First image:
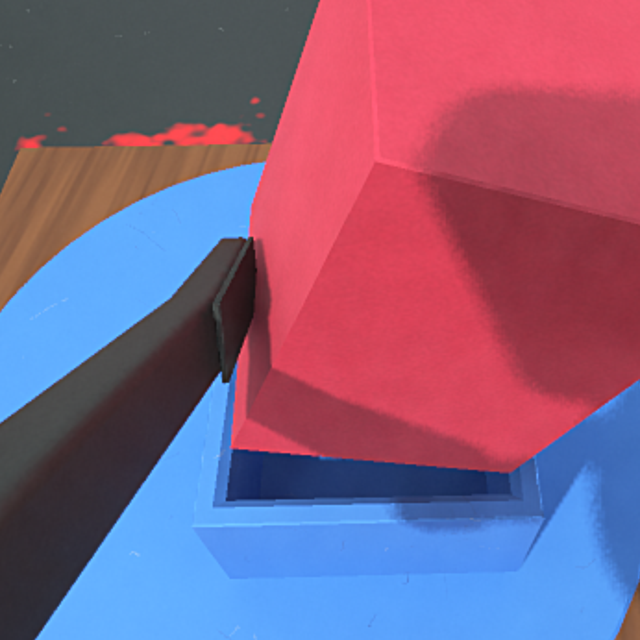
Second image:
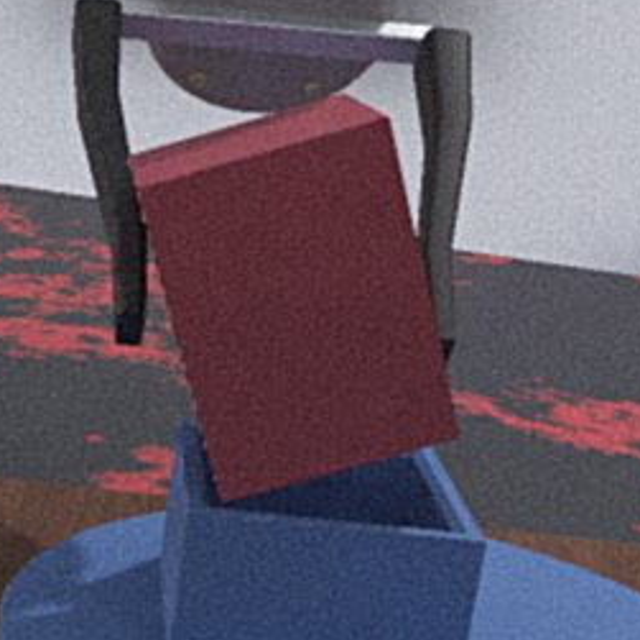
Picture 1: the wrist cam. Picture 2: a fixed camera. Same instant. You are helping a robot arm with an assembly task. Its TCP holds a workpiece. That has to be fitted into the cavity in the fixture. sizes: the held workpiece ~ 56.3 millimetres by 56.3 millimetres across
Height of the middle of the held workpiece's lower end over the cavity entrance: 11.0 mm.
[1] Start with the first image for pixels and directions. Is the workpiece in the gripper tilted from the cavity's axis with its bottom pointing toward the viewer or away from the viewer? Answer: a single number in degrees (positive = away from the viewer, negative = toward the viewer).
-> 1.8
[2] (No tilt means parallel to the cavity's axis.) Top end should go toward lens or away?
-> away
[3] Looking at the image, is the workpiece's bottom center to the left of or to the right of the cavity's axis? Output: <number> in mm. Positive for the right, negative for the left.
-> 1.5
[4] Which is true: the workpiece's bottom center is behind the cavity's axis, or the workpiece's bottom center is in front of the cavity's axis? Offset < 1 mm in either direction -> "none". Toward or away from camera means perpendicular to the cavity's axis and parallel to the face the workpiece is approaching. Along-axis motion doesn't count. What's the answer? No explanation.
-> behind
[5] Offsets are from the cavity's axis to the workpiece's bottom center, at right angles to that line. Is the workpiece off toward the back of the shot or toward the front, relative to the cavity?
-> Toward the back
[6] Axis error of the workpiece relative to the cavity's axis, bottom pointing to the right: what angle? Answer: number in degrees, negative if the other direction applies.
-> -21.5
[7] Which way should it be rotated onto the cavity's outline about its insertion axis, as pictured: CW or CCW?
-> CW
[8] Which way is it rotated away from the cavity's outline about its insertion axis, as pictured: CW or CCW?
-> CCW
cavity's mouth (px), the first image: (368, 367)
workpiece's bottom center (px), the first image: (373, 334)
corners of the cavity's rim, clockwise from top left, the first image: (252, 267), (484, 263), (512, 490), (223, 497)
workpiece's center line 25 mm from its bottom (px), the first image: (419, 268)
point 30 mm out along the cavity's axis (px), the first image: (363, 289)
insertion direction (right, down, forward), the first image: [0.00, 0.60, 0.80]
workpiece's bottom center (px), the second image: (321, 435)
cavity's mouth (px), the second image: (319, 476)
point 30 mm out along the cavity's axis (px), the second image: (338, 360)
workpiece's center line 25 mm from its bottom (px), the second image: (298, 340)
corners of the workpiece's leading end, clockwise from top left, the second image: (201, 432), (409, 375), (461, 439), (222, 503)
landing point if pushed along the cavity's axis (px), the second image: (315, 477)
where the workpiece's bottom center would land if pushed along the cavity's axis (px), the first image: (375, 360)
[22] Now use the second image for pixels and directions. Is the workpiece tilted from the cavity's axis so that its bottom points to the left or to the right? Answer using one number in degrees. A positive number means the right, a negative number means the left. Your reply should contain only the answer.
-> 21.4
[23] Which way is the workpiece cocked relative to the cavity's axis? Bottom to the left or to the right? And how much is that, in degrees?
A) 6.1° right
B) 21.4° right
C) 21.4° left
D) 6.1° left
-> B
